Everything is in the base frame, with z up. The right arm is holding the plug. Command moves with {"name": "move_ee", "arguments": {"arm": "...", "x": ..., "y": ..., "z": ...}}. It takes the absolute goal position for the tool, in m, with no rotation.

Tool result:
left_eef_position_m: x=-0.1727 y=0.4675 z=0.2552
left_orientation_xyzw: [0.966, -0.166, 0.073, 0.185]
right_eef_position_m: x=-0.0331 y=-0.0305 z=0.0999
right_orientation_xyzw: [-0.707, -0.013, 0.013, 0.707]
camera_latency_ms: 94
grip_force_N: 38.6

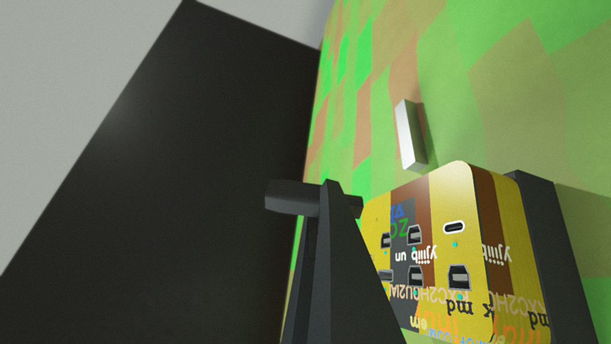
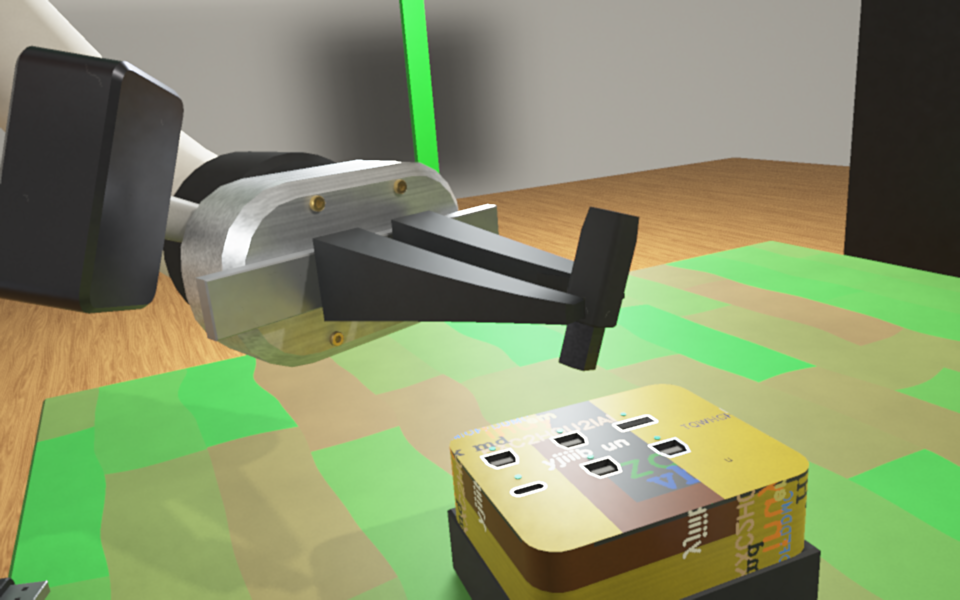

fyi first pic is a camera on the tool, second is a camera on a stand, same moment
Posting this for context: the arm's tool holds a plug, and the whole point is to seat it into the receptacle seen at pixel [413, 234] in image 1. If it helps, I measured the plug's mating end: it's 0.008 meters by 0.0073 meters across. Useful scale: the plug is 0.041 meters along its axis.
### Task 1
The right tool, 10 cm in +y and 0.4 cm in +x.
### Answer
{"name": "move_ee", "arguments": {"arm": "right", "x": -0.0291, "y": 0.0695, "z": 0.0999}}

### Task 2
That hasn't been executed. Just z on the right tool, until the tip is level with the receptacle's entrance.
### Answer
{"name": "move_ee", "arguments": {"arm": "right", "x": -0.0331, "y": -0.0305, "z": 0.0661}}
